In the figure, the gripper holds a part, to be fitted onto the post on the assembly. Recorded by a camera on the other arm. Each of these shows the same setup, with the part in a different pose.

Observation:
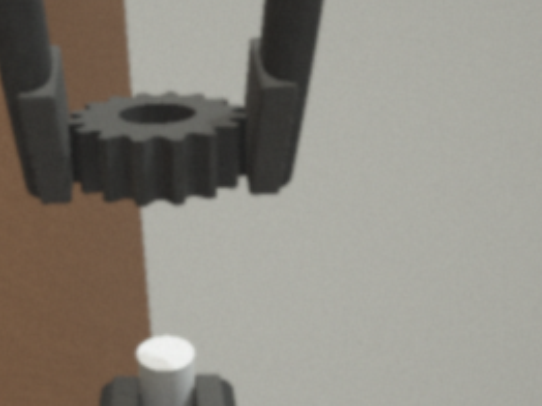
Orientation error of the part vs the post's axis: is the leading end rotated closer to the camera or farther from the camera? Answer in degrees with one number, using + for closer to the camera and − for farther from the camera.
0
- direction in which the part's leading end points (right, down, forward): [0.03, 0.92, 0.38]

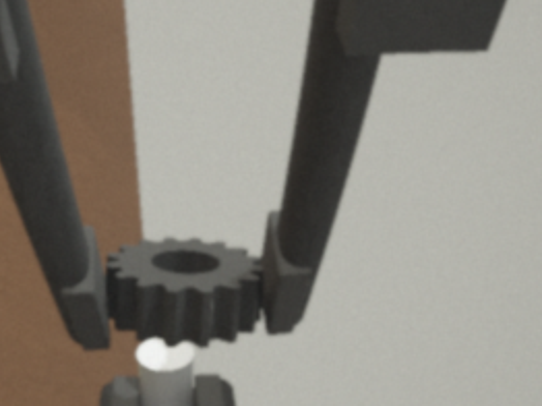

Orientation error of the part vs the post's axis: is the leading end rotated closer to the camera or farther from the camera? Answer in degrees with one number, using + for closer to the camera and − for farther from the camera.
+9
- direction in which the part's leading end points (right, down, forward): [-0.03, 0.97, 0.24]
